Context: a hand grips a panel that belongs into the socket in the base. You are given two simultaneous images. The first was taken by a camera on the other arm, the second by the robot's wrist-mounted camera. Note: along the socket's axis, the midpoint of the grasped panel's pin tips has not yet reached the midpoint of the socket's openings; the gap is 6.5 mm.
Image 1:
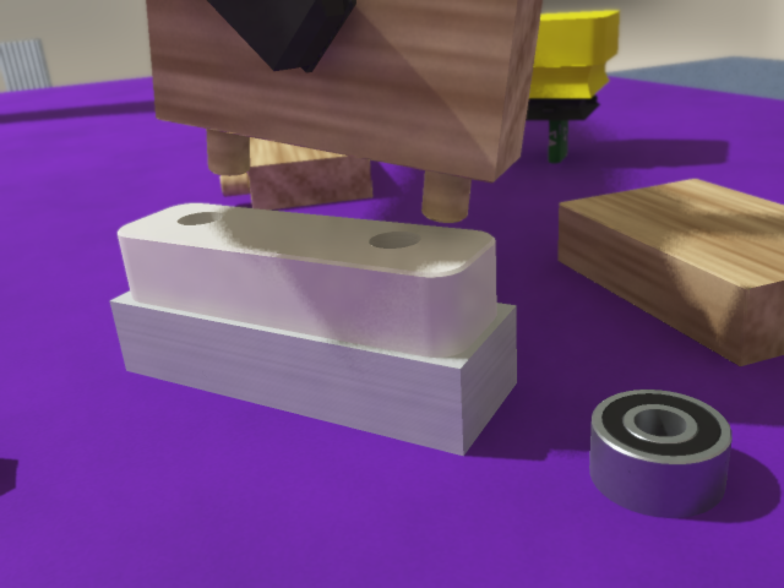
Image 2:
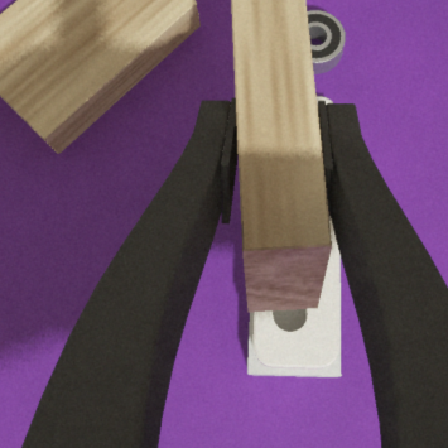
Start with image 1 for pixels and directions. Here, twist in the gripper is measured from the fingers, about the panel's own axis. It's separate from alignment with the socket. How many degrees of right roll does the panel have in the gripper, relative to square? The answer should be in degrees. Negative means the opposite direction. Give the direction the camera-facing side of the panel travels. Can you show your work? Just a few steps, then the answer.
Across its lower end, its midline runs from (212, 167) to (465, 220)
Square in the fingers, that would run from (220, 164) to (460, 224)
So it's rolled about 5° right
Answer: 5
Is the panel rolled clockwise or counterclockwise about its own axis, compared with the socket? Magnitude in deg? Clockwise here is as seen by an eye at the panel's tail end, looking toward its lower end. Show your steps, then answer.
Across its lower end, its midline runs from (212, 167) to (465, 220)
Matched to the socket, that would run from (220, 164) to (460, 224)
So it's rolled about 5° counterclockwise
Answer: counterclockwise, 5°
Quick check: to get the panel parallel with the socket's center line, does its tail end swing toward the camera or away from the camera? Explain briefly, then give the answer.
If it were straight, the panel would be seen about 75° from end-on
It's seen about 71° from end-on
Its tail end leans 75 - 71 = 4° toward the camera, so its lower end points away from the camera
Answer: away
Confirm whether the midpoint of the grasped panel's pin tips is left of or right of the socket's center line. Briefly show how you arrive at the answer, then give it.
Lower end at (331, 191), socket at (290, 228)
Gap along the axis ≈ 6.5 mm
Pushed straight in, it lands at (334, 223)
Its miss has a component of 44.5 px right
Scale that way ≈ 5.05 px/mm
Offset = 44.5 / 5.05 = 8.8 mm
Answer: right
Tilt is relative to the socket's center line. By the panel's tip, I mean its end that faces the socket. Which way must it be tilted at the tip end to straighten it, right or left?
right
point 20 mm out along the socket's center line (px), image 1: (277, 126)
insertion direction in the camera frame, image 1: [0.07, 0.92, 0.39]
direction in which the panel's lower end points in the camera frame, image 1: [-0.06, 0.89, 0.46]
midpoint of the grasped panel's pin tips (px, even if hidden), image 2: (273, 198)
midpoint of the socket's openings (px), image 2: (291, 228)
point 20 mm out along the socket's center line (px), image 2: (293, 212)
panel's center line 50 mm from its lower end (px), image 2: (275, 108)
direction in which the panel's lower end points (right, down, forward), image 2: [0.00, 0.48, 0.87]
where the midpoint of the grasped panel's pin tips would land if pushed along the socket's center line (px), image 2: (273, 203)
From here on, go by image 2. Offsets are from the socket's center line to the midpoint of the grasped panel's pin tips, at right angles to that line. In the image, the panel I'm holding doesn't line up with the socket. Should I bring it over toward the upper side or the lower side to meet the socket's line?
lower
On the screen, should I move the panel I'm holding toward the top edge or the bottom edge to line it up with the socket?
bottom
